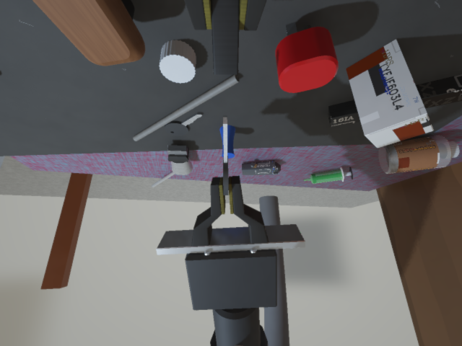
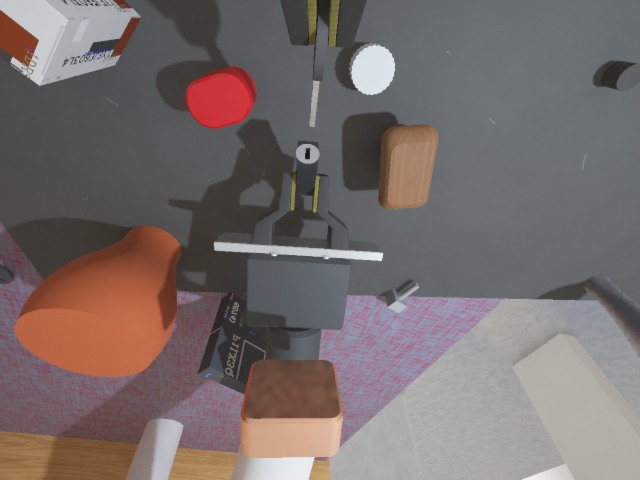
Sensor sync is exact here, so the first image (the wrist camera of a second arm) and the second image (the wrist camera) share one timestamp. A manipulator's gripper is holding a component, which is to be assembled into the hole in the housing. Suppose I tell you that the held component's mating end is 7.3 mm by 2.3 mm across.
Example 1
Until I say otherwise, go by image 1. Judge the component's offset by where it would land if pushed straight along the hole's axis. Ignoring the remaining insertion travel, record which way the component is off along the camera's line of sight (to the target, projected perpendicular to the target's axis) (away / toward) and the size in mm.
Toward, 1 mm
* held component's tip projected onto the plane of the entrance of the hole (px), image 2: x=308, y=155
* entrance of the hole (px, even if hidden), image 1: x=226, y=70
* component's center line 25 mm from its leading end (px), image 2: x=316, y=80
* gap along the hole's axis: 24 mm
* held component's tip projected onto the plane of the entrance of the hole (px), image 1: x=224, y=71
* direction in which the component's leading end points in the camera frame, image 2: [-0.10, 0.34, 0.94]
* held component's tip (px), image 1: x=225, y=116
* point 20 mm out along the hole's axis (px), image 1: x=226, y=108
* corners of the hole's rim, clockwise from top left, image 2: x=305, y=147, x=310, y=148, x=309, y=159, x=304, y=159
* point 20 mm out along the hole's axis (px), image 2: x=309, y=128
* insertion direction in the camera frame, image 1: [0.00, -0.79, -0.61]
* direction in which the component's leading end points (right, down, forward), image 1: [0.00, -0.79, -0.61]
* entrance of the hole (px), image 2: x=307, y=153
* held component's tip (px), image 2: x=311, y=124
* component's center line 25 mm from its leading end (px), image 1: x=225, y=153
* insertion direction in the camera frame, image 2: [-0.10, 0.34, 0.94]
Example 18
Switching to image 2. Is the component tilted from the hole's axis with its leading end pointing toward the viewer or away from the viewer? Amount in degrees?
0°
